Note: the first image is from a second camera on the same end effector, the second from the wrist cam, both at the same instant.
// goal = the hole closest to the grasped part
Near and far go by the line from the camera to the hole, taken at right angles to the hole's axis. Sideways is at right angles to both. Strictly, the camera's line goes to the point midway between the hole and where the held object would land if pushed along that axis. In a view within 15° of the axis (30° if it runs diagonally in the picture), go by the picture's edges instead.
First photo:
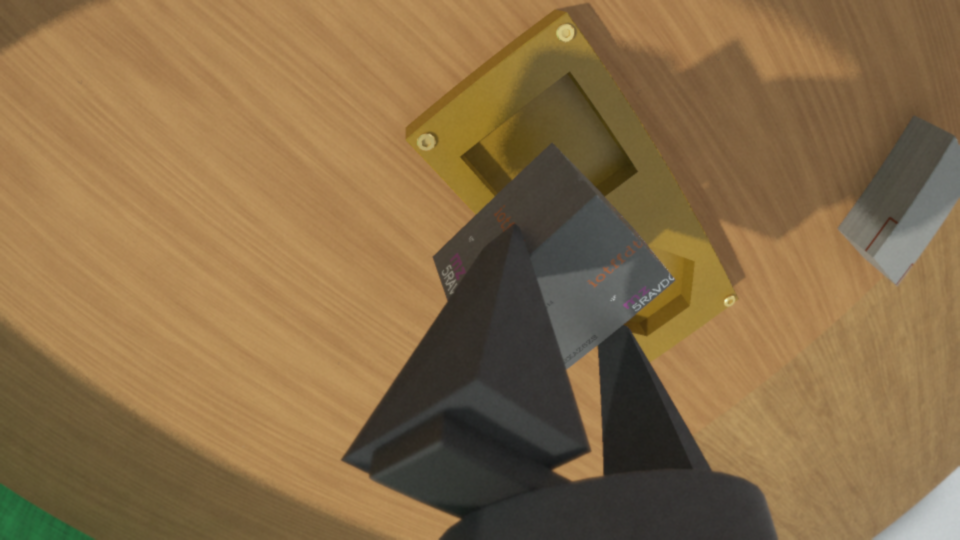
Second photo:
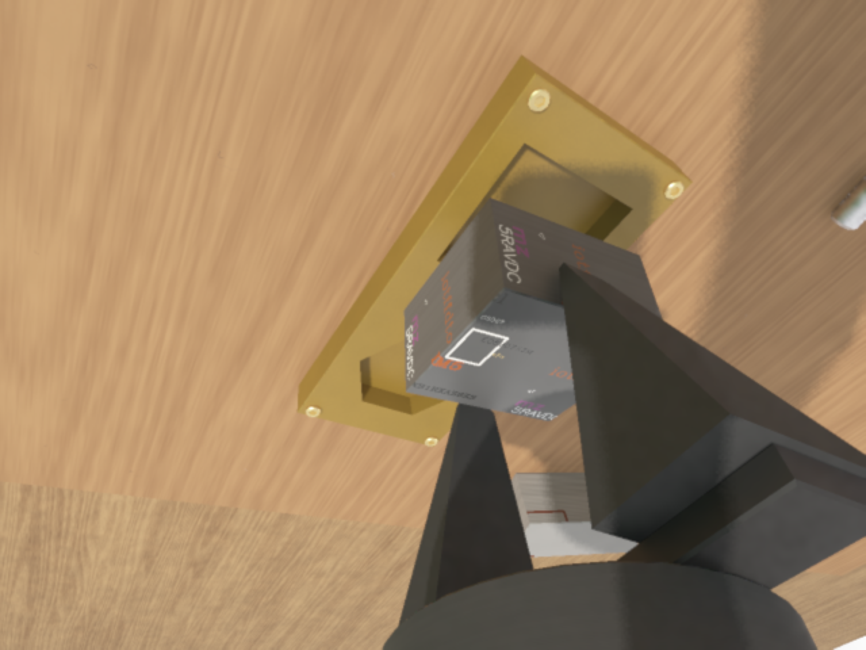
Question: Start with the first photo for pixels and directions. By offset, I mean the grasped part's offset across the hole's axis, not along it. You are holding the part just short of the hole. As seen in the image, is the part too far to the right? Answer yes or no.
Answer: No
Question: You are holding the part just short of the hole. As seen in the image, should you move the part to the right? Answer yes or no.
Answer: Yes
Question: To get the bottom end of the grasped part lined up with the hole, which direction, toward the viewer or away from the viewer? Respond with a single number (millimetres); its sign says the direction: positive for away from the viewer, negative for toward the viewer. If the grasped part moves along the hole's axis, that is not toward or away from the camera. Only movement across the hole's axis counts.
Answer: -4
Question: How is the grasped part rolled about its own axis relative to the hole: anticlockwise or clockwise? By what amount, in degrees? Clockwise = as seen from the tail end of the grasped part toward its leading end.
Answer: 6° anticlockwise
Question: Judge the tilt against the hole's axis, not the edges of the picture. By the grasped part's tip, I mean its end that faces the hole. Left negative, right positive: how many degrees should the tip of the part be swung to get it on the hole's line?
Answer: 3°
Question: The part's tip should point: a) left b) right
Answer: b
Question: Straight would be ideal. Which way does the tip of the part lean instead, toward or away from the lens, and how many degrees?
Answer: Toward the lens, 12°
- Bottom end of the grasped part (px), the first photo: (539, 239)
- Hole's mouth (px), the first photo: (553, 163)
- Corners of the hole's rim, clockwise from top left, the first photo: (459, 156), (569, 71), (638, 171), (538, 246)
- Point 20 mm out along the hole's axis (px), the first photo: (568, 182)
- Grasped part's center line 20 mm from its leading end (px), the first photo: (562, 277)
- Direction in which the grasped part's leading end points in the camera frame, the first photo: [-0.27, -0.63, 0.73]
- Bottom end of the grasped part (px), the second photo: (516, 283)
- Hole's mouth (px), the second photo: (534, 235)
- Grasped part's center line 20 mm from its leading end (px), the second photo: (525, 336)
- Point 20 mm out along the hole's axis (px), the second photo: (549, 267)
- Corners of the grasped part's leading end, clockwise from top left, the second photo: (489, 196), (639, 254), (535, 344), (404, 309)
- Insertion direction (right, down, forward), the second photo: [-0.14, -0.68, 0.72]
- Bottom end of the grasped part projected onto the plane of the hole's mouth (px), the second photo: (490, 218)
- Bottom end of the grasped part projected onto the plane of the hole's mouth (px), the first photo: (518, 195)
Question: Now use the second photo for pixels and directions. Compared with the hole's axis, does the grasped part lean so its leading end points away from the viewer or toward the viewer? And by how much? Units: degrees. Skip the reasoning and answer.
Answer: 8° toward
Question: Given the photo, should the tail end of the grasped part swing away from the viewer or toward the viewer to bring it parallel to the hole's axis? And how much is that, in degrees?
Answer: 8° toward
